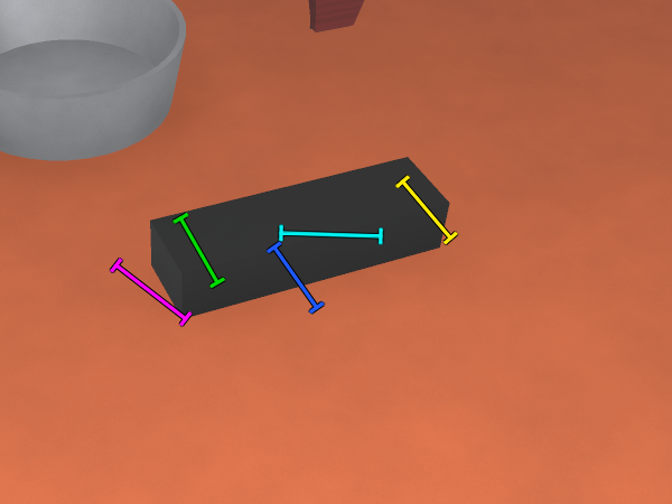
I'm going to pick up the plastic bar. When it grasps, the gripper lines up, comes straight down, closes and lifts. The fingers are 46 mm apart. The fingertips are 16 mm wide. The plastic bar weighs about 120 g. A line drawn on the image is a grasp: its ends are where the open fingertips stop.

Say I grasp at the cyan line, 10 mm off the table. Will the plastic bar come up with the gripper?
No
